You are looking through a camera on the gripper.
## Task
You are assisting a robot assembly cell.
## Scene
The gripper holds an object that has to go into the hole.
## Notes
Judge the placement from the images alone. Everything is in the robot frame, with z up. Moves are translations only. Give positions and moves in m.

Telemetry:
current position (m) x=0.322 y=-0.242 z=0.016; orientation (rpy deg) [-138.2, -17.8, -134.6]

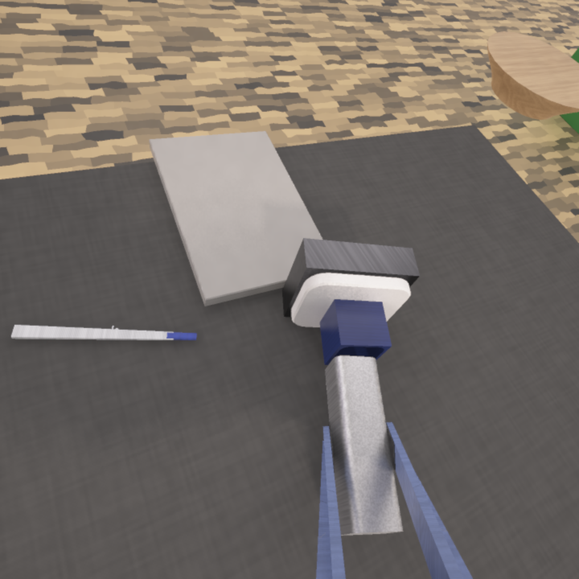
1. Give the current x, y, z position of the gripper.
x=0.322 y=-0.242 z=0.016
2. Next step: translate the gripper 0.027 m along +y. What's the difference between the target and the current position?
x=0.000 y=0.027 z=0.000
